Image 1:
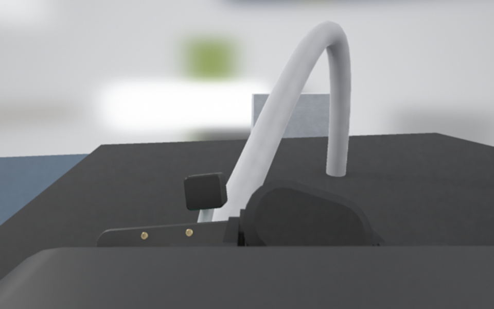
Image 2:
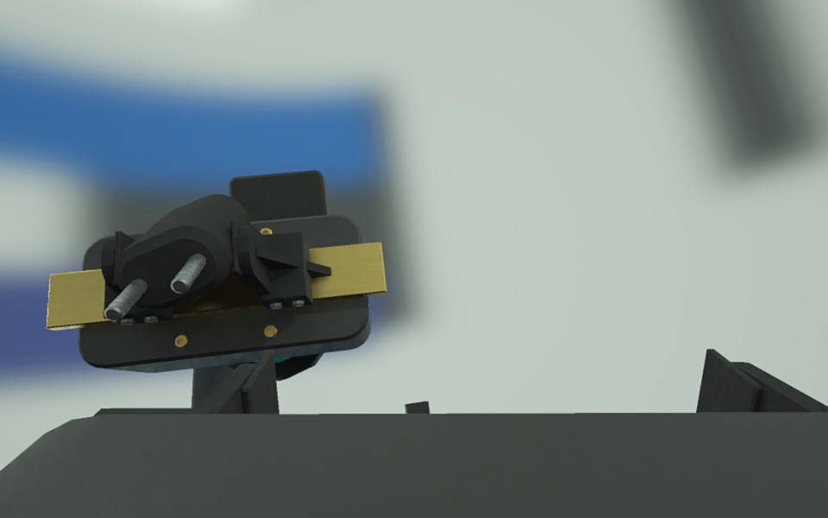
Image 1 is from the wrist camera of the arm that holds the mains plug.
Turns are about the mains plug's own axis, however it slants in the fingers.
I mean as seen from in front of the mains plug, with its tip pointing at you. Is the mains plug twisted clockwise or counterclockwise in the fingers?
counterclockwise

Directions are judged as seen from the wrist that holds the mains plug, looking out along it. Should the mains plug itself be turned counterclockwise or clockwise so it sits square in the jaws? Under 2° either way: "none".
counterclockwise
